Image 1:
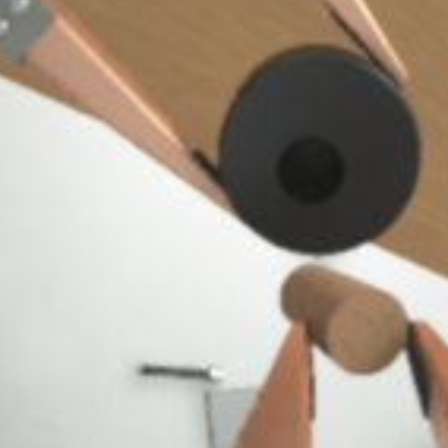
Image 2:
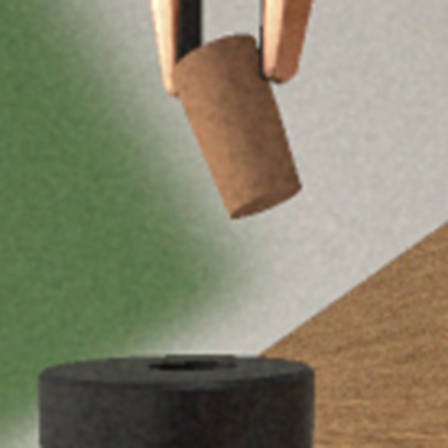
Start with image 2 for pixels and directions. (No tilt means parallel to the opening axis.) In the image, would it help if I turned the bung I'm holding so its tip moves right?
No
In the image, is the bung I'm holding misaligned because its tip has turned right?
Yes
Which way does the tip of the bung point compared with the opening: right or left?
Right
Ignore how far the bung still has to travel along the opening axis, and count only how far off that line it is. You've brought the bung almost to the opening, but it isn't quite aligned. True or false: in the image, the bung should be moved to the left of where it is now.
True
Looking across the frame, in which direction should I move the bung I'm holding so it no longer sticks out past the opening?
To the left.
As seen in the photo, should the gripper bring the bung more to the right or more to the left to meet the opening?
It should bring it more to the left.
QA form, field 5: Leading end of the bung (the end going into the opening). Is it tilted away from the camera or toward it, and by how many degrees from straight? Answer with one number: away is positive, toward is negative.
-9°
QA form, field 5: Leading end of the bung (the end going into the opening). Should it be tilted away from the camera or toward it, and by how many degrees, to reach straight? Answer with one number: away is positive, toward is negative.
9°
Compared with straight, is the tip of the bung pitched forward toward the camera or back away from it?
The tip is pitched forward toward the camera.
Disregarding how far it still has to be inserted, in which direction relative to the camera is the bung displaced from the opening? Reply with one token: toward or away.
away
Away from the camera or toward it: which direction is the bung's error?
Away from the camera.
